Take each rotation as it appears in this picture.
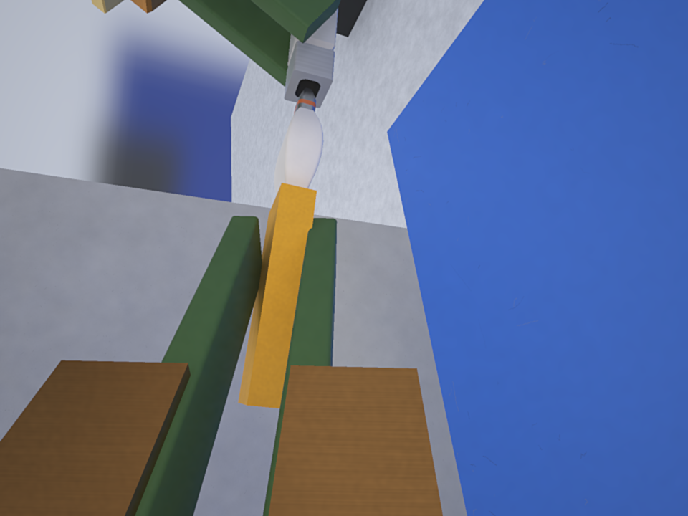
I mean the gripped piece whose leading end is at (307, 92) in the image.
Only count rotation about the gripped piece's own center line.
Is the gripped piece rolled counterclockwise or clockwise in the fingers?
Clockwise
